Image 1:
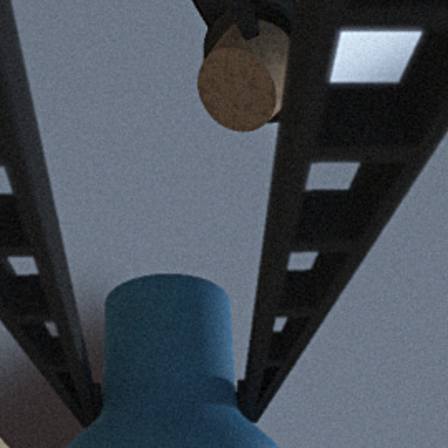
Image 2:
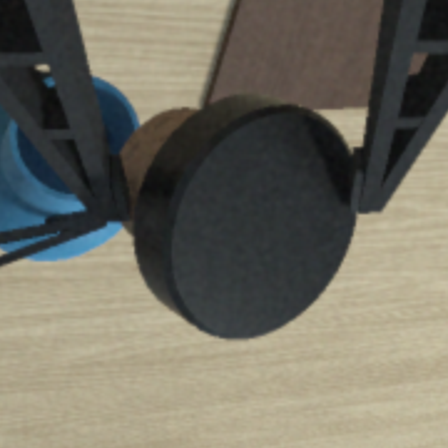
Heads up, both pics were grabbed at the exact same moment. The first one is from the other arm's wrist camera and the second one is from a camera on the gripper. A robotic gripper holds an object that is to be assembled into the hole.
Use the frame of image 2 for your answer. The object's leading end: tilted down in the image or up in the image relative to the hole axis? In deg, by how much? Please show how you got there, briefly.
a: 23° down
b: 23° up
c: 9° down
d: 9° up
Leading end at [175, 177]
20 mm back along its center line: [245, 213]
If it were straight, that would be at [206, 158]
The difference has a component of 50.4 px down in the image
At about 6.56 px/mm, that's 50.4 / 6.56 = 7.7 mm
Its rear end leans asin(7.7 / 20) = 23° that way, so its leading end points up in the image
So: b
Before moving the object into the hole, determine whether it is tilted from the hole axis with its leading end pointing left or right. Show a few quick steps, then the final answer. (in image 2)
Leading end at [175, 177]
20 mm back along its center line: [245, 213]
If it were straight, that would be at [206, 158]
The difference has a component of 45.3 px right
At about 6.39 px/mm, that's 45.3 / 6.39 = 7.1 mm
Its rear end leans asin(7.1 / 20) = 21° that way, so its leading end points left
So: left
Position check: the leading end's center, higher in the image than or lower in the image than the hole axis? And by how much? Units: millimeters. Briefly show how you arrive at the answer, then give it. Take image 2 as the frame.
Leading end at [175, 177], hole at [77, 136]
Gap along the axis ≈ 69.4 mm
Pushed straight in, it lands at [105, 221]
Its miss has a component of 83.7 px down in the image
Scale that way ≈ 4.32 px/mm
Offset = 83.7 / 4.32 = 19.4 mm
So: 19.4 mm lower
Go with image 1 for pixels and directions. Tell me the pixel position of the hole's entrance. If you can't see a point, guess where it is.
[167, 306]
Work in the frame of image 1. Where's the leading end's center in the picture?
[236, 91]
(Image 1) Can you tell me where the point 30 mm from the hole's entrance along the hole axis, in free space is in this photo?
[165, 203]
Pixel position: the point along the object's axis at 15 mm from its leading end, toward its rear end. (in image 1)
[255, 68]
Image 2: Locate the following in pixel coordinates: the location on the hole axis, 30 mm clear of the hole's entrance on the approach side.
[98, 109]
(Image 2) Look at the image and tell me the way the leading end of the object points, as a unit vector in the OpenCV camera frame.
[-0.61, -0.25, 0.75]
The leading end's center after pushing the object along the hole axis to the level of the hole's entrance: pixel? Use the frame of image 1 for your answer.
[252, 309]
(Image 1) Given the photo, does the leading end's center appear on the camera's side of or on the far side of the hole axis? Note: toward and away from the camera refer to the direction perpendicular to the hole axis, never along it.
far side
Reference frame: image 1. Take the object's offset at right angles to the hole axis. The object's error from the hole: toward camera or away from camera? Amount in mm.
Away from camera, 3.6 mm.
